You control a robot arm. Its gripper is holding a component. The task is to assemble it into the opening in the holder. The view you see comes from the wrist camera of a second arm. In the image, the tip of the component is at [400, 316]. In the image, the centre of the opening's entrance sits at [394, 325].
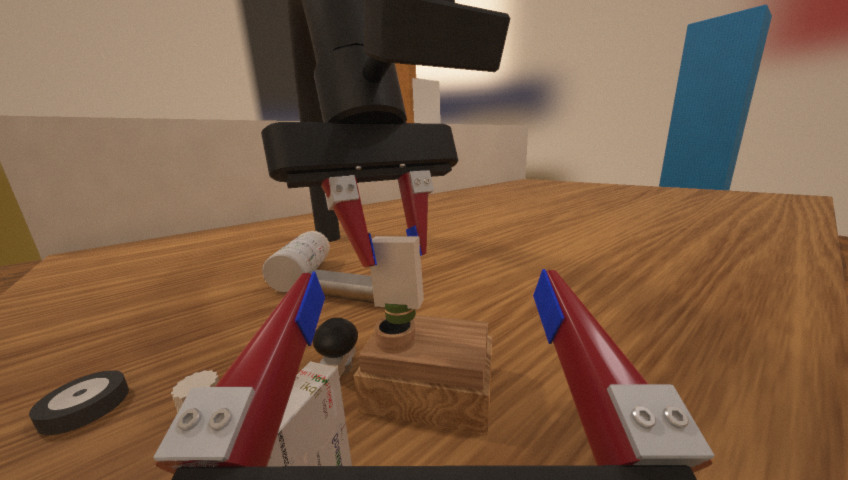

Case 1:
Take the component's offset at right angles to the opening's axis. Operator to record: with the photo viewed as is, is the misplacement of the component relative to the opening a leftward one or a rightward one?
Rightward
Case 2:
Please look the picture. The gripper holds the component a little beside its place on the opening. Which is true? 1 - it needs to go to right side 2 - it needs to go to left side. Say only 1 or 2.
2
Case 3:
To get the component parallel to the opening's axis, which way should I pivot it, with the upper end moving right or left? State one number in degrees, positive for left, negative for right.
-1
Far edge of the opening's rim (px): [394, 317]
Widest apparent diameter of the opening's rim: 31 px
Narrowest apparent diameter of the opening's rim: 17 px
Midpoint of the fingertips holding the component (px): [395, 261]
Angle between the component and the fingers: 21°
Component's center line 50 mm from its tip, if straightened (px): [396, 256]
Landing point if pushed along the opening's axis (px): [401, 324]
